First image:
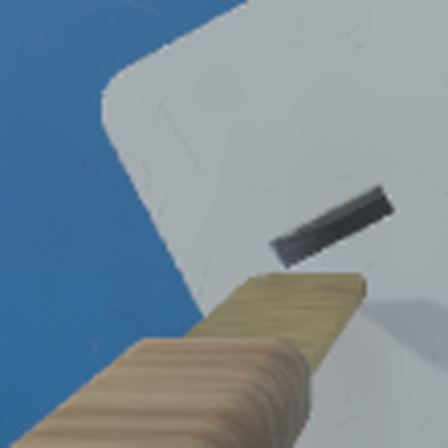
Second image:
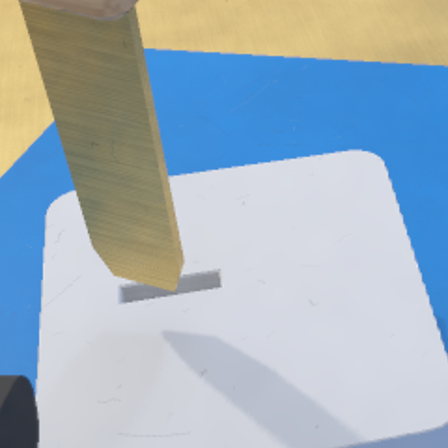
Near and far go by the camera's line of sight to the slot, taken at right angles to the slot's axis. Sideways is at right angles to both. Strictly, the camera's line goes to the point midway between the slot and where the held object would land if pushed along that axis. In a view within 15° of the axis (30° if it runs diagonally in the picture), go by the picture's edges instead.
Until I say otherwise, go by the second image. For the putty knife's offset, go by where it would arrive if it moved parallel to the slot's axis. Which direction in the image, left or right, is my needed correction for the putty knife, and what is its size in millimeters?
Right, 4.5 mm

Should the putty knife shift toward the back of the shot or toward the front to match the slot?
Toward the back

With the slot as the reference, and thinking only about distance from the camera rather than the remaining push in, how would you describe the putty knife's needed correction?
Further from the camera

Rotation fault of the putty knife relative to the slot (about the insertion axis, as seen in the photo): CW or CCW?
CW

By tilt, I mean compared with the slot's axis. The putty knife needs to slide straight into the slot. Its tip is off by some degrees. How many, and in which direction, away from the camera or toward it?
6.8 degrees, away from the camera.

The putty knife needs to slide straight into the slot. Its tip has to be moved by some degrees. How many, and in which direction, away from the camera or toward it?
6.8 degrees, toward the camera.

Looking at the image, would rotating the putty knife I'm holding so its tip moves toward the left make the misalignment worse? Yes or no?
Yes
